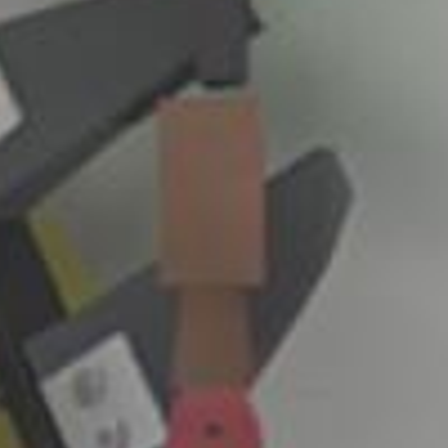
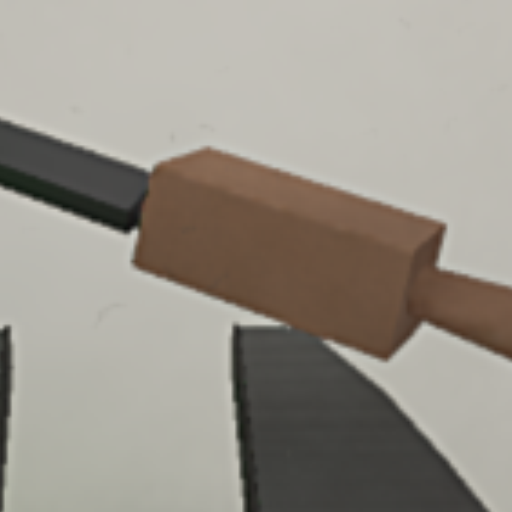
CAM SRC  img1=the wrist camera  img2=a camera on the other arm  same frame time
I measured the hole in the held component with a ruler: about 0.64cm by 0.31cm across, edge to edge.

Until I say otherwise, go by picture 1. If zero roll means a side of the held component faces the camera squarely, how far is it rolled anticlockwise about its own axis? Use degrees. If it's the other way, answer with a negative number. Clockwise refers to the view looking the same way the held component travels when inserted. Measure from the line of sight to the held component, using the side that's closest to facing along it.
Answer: 0

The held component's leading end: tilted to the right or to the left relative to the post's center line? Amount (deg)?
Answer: Left, 1°

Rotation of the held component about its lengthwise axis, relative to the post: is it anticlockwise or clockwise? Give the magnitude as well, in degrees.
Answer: Clockwise, 24°

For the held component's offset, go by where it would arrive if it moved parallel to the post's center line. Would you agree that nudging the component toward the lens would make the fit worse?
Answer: Yes

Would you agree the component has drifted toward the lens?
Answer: Yes

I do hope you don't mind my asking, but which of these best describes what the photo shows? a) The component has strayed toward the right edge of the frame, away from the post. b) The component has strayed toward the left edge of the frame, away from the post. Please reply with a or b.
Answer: b

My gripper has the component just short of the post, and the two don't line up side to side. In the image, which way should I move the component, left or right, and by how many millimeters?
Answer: Right, 1.5 mm
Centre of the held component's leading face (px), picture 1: (210, 103)
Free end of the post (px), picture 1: (222, 87)
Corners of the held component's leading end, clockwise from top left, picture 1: (157, 97), (263, 96), (259, 109), (161, 110)
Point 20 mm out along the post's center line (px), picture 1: (222, 247)
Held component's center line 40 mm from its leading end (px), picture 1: (213, 431)
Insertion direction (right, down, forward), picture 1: [0.00, -1.00, 0.05]
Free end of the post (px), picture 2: (150, 206)
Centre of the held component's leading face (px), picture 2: (169, 203)
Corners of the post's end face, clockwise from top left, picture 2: (163, 186), (162, 199), (137, 228), (137, 214)
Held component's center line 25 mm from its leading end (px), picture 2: (451, 301)
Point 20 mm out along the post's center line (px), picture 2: (363, 284)
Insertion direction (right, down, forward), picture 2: [-0.88, -0.25, 0.41]
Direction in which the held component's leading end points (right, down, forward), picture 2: [-0.88, -0.24, 0.40]
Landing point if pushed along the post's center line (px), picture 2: (146, 195)
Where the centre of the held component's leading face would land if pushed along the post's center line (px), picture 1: (210, 85)

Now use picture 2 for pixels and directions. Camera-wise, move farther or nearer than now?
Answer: Farther

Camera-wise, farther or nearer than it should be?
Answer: Nearer
